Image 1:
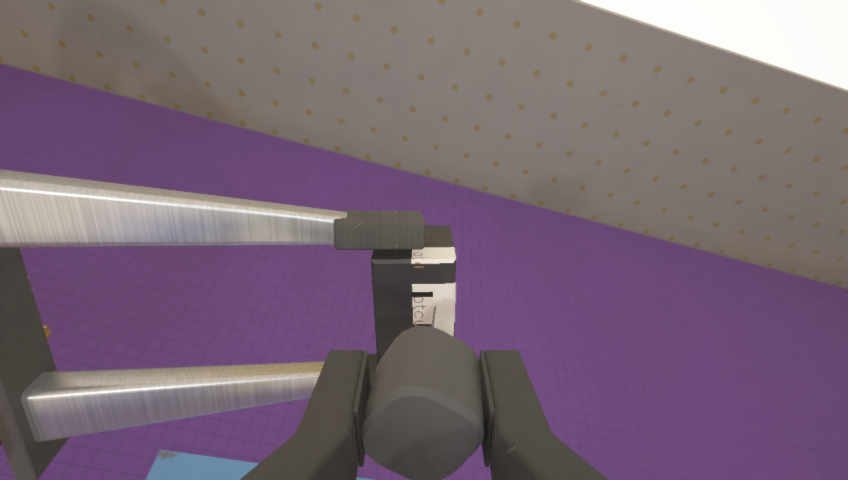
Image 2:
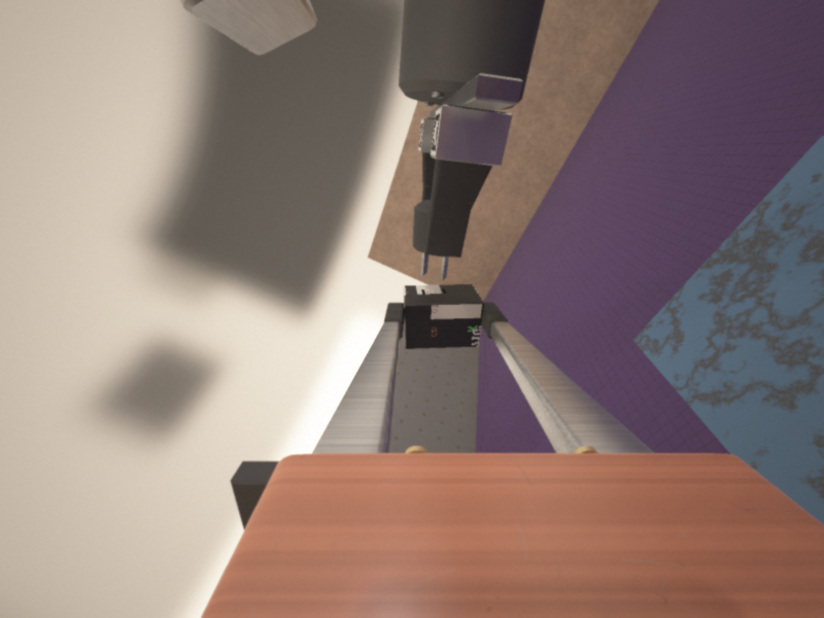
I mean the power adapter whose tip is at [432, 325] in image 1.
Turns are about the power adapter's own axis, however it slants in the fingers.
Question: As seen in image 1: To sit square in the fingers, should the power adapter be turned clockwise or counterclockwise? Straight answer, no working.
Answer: counterclockwise
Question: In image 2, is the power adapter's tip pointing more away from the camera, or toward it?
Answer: away
